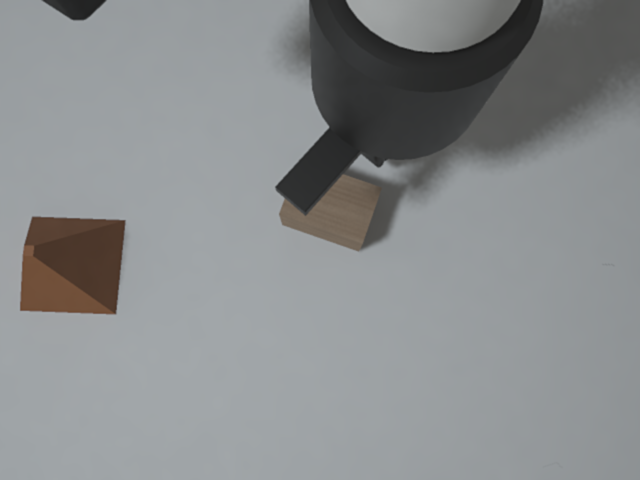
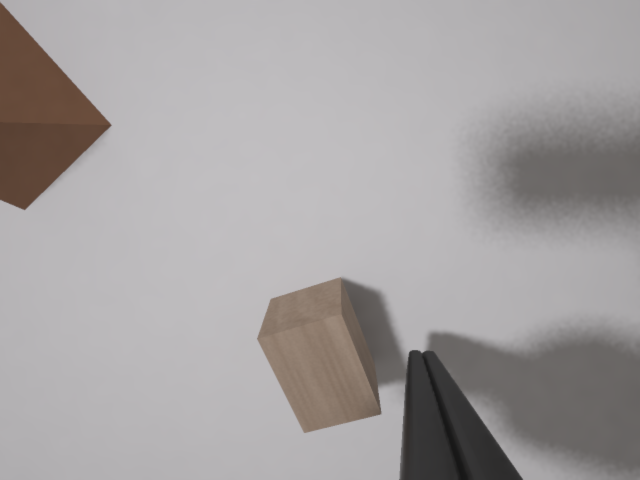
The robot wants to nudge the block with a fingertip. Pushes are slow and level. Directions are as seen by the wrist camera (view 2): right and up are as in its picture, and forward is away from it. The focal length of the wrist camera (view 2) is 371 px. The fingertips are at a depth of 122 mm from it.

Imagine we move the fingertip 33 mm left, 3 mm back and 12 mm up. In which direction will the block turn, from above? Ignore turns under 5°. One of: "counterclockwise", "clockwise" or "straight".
counterclockwise

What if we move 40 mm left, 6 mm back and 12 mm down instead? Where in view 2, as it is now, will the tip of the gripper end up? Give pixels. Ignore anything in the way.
[296, 410]

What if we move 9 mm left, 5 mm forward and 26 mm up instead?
[388, 283]
